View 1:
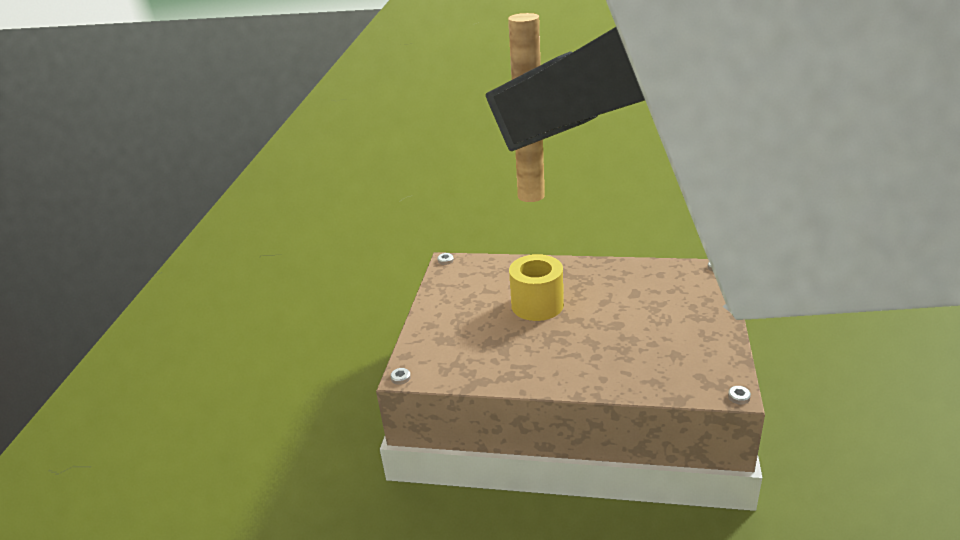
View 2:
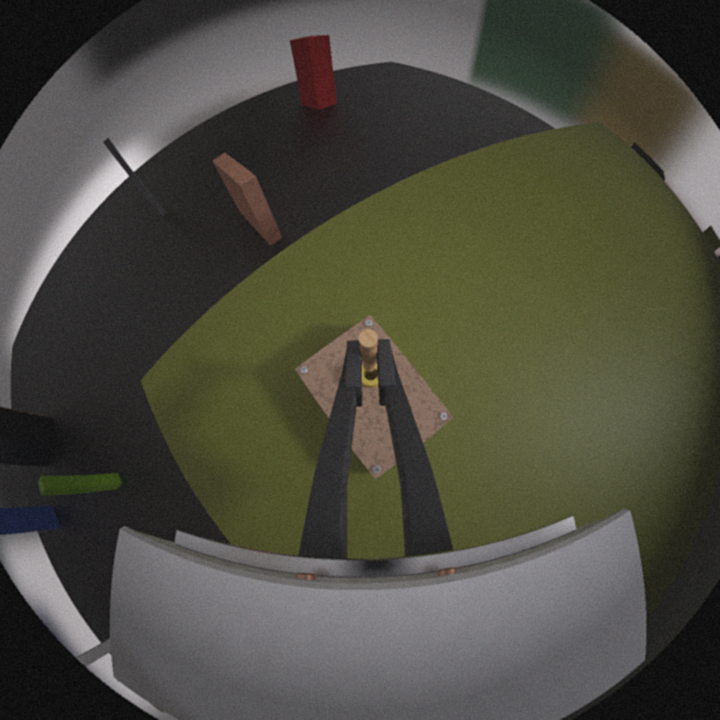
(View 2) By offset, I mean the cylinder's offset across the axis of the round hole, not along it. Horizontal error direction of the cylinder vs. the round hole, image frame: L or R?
L

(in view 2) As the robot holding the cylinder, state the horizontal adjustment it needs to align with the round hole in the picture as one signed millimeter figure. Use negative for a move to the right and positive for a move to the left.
-1 mm
